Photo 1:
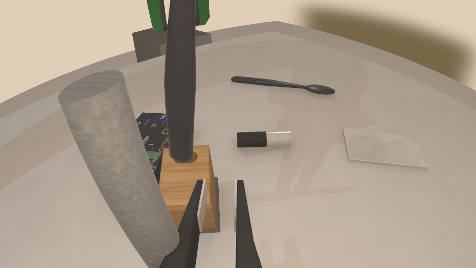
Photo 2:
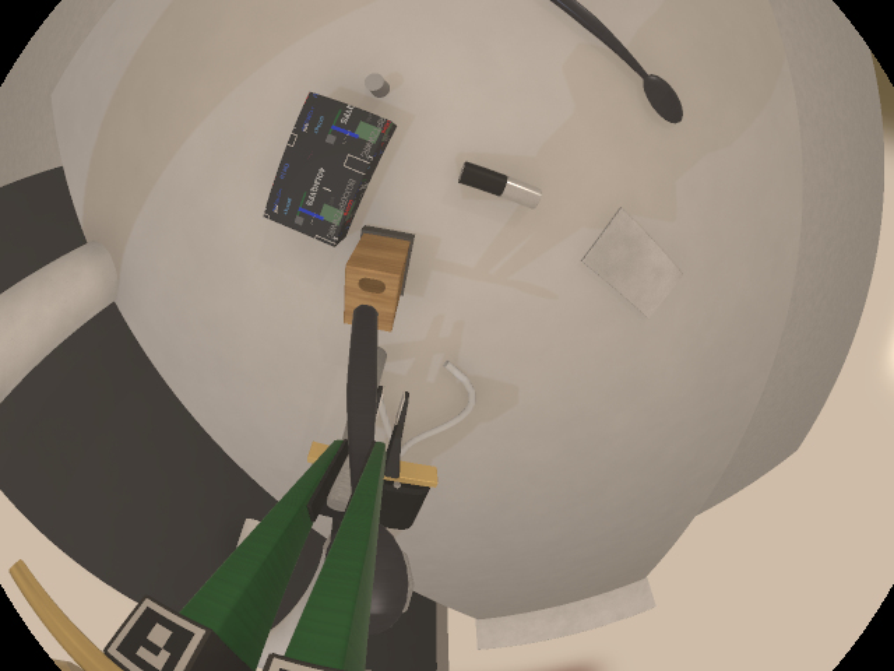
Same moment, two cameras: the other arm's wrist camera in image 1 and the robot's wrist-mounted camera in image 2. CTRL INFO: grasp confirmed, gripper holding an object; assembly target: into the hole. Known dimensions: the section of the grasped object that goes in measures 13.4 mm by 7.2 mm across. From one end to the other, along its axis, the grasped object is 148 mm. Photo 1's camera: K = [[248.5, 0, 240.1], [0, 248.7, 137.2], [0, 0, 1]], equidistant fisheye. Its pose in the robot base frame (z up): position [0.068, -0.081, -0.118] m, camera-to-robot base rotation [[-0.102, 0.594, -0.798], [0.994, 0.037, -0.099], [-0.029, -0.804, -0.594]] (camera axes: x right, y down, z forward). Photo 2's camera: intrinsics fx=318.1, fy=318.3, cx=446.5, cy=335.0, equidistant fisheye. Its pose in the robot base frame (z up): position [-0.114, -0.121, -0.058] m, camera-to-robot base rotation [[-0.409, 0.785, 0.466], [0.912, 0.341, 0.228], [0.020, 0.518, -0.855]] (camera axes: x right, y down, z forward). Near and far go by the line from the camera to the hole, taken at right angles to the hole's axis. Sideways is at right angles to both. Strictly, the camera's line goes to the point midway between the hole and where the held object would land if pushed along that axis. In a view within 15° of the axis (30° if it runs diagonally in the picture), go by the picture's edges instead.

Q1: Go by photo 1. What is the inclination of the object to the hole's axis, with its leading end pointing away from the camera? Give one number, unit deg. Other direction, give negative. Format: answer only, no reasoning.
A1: 5
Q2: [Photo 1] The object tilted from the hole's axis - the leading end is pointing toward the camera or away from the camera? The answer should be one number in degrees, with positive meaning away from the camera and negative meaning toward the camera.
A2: 5
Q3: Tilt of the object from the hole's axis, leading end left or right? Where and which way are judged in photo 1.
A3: left
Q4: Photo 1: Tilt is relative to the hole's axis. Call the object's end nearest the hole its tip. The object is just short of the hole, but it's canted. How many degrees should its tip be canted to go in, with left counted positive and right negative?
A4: -9°
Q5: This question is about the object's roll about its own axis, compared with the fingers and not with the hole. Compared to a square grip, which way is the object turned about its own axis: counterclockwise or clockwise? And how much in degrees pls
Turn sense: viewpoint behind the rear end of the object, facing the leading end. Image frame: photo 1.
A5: clockwise, 18 degrees
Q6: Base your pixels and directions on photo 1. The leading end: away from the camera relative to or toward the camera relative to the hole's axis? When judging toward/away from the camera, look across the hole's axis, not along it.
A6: toward
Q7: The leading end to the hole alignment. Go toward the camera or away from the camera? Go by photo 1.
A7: away
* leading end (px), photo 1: (181, 158)
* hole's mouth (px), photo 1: (185, 157)
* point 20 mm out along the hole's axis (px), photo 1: (179, 135)
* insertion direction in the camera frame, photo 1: [0.01, 0.67, 0.75]
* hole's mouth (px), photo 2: (371, 285)
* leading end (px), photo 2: (366, 307)
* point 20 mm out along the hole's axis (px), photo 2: (363, 308)
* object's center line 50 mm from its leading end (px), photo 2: (362, 386)
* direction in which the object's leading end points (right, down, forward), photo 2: [-0.13, -0.73, 0.67]
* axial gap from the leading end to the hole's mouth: 9.5 mm
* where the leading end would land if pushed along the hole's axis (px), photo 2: (369, 297)
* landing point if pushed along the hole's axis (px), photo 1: (184, 168)
